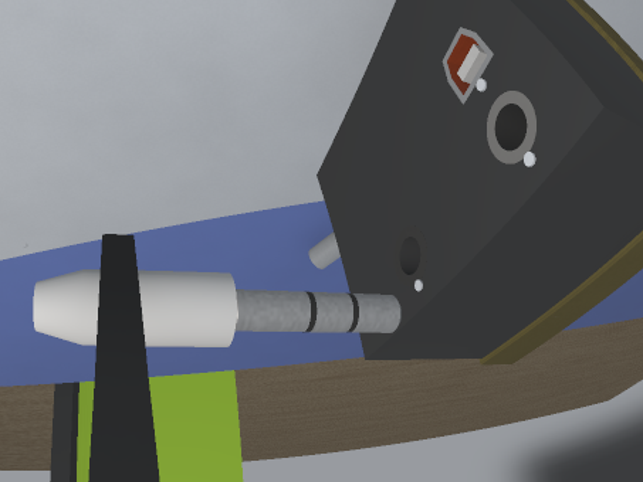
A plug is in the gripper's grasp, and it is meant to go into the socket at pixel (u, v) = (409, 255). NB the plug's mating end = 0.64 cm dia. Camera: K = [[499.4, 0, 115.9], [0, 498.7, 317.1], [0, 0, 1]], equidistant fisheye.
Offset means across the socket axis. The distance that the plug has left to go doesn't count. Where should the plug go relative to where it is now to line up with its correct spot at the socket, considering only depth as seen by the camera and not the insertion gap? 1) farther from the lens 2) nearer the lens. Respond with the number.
1
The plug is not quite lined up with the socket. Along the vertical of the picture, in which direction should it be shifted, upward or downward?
Upward
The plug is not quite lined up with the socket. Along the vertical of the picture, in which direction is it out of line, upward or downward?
Downward
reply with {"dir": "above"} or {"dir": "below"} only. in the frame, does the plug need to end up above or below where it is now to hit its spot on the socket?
{"dir": "above"}
